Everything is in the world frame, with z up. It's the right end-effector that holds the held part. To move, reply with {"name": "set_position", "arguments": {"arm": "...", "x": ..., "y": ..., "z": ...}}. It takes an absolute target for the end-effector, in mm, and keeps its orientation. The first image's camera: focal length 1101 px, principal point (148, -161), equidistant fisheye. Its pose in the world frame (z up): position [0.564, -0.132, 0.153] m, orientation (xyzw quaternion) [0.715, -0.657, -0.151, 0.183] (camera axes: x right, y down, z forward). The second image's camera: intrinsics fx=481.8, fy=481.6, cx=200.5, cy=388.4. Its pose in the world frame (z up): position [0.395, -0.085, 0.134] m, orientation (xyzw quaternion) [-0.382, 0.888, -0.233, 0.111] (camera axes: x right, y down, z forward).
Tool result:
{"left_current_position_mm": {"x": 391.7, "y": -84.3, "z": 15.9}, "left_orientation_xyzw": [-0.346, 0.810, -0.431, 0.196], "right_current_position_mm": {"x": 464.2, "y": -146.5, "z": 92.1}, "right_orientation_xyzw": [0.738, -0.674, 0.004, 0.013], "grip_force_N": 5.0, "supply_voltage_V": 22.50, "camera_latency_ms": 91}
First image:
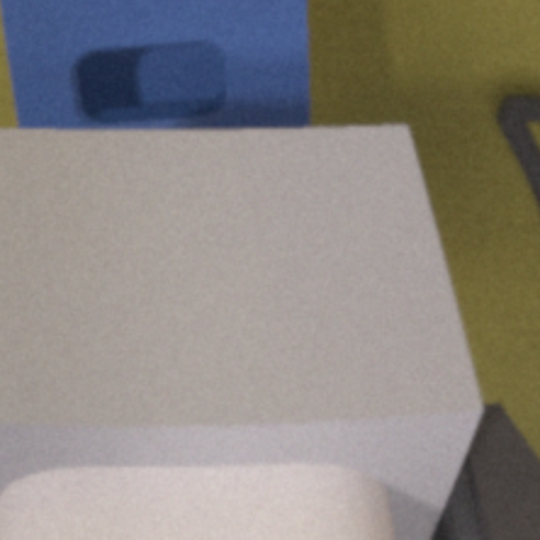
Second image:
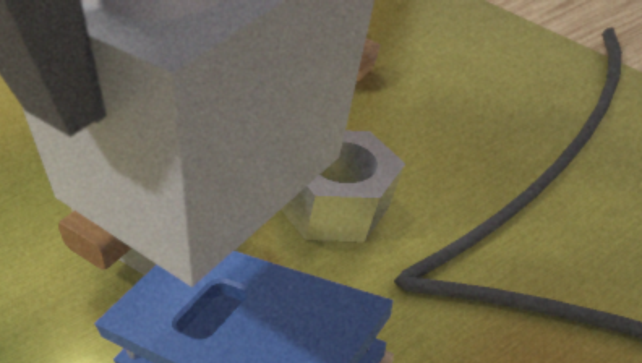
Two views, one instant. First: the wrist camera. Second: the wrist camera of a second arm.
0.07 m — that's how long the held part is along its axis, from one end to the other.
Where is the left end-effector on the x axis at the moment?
391.7 mm
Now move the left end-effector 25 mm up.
{"name": "set_position", "arguments": {"arm": "left", "x": 391.7, "y": -84.3, "z": 40.9}}
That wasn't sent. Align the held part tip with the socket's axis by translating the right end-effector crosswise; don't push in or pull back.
{"name": "set_position", "arguments": {"arm": "right", "x": 463.4, "y": -143.2, "z": 92.1}}
